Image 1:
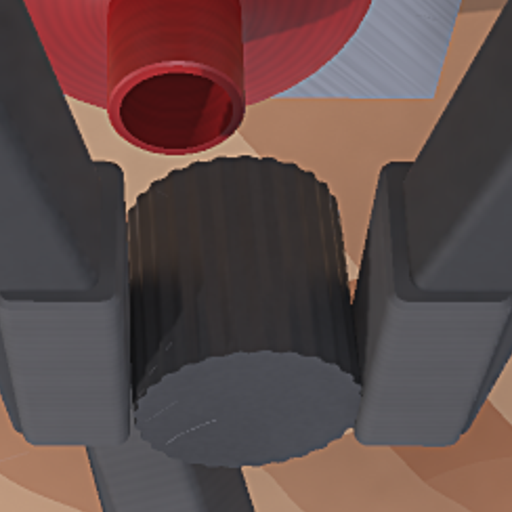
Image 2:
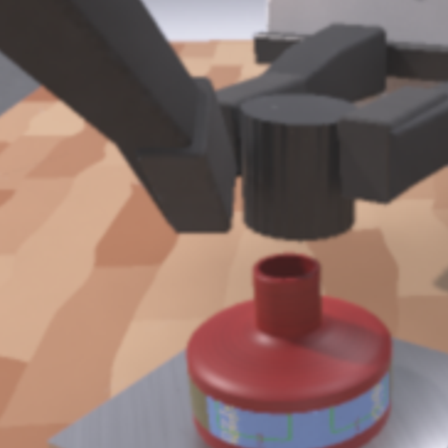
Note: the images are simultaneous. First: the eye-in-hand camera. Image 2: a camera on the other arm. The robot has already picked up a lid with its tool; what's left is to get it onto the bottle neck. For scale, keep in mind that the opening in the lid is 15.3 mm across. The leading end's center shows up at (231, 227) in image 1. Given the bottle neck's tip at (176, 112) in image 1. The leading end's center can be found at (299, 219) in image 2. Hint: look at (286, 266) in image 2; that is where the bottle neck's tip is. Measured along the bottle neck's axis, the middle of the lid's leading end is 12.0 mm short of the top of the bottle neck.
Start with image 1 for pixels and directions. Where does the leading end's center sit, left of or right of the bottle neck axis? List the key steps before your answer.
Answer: Leading end at (231, 227), bottle neck at (176, 112)
Gap along the axis ≈ 12.0 mm
Pushed straight on, it lands at (227, 129)
Its miss has a component of 50.9 px right
Scale that way ≈ 9.96 px/mm
Offset = 50.9 / 9.96 = 5.1 mm
Answer: right

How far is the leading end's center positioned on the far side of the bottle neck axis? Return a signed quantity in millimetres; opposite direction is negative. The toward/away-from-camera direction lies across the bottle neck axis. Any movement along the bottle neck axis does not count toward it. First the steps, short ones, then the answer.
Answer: Image 1: leading end at (231, 227), bottle neck at (176, 112)
Image 2: leading end at (299, 219), bottle neck at (286, 266)
Let g be the gap along the axis, d the offset away from image 1's camera, and s the offset to the right in image 1
s ≈ 5.1 mm
In image 1 it looks 10.9 mm out along the axis: 0.76 g + 0.65 d - 0.01 s = 10.9
In image 2 it looks 8.7 mm out along the axis: 0.9 g - 0.36 d - 0.23 s = 8.7
Solving: g = 12.1 mm, d = 2.7 mm
Answer: +2.7
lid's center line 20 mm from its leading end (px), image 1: (247, 403)
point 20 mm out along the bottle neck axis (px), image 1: (179, 281)
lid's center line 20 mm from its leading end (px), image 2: (300, 114)
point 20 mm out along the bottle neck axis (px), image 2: (281, 170)
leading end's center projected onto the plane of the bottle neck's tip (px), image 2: (301, 276)

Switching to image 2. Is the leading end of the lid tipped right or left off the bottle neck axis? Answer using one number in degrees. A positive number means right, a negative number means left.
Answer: -3
